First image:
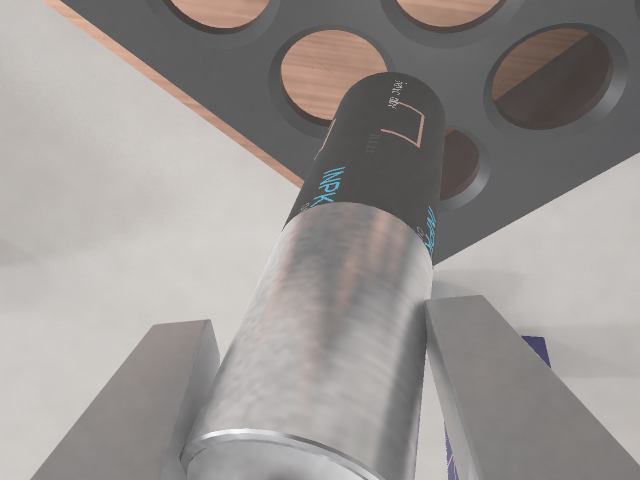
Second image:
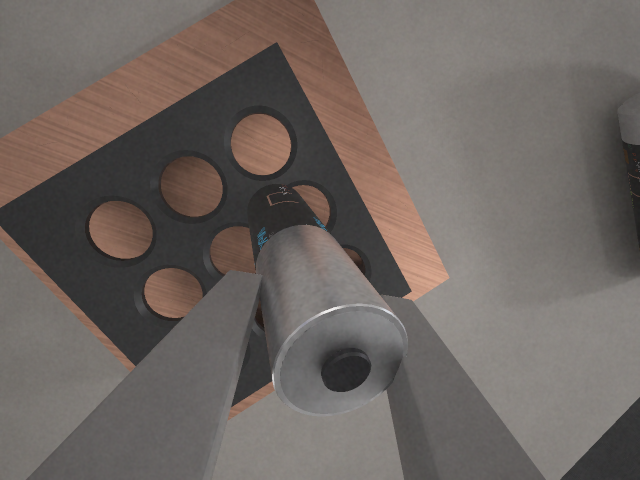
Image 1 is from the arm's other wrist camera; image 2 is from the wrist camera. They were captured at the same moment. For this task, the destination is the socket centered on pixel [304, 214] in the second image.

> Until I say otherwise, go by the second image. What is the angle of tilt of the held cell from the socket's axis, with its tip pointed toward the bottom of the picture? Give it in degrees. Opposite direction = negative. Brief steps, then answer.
Tip at [276, 212]
50 mm back along its center line: [315, 300]
If it were straight, that would be at [290, 255]
The difference has a component of 48.4 px toward the bottom of the picture
At about 5.73 px/mm, that's 48.4 / 5.73 = 8.4 mm
Its tail end leans asin(8.4 / 50) = 10° that way, so its tip points toward the top of the picture
Answer: -10

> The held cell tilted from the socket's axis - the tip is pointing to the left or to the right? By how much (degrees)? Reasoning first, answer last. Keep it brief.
Tip at [276, 212]
50 mm back along its center line: [315, 300]
If it were straight, that would be at [290, 255]
The difference has a component of 25.5 px to the right
At about 6.04 px/mm, that's 25.5 / 6.04 = 4.2 mm
Its tail end leans asin(4.2 / 50) = 5° that way, so its tip points to the left
Answer: Left, 5°

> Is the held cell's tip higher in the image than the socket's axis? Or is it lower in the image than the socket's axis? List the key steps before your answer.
Tip at [276, 212], socket at [304, 214]
Gap along the axis ≈ 11.5 mm
Pushed straight in, it lands at [275, 207]
Its miss has a component of 7.2 px toward the top of the picture
Scale that way ≈ 2.8 px/mm
Offset = 7.2 / 2.8 = 2.6 mm
Answer: Higher
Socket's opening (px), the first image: [332, 87]
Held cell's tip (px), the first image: [390, 123]
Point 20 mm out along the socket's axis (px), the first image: [323, 154]
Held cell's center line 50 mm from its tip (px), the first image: [329, 353]
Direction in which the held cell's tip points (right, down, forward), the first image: [0.22, -0.60, 0.77]
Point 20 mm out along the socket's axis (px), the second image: [313, 223]
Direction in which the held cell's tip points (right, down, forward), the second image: [-0.26, -0.38, 0.89]
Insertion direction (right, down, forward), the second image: [-0.18, -0.23, 0.96]
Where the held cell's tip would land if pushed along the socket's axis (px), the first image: [390, 87]

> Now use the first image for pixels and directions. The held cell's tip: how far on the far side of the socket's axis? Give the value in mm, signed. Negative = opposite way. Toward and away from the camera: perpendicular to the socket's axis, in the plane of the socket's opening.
-0.7

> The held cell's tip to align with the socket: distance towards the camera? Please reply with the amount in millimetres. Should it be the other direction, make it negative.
-0.7

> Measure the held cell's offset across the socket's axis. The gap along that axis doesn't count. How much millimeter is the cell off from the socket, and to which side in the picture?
10.6 mm to the right

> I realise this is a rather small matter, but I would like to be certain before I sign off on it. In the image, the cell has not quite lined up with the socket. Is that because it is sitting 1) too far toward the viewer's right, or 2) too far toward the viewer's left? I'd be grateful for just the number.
1
